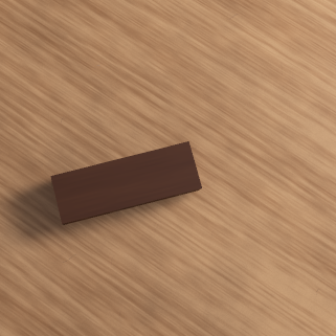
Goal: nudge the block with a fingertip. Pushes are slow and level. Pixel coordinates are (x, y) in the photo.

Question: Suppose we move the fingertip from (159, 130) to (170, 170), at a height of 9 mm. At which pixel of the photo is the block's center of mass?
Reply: (125, 183)

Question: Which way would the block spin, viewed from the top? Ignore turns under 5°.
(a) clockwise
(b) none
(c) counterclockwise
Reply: a
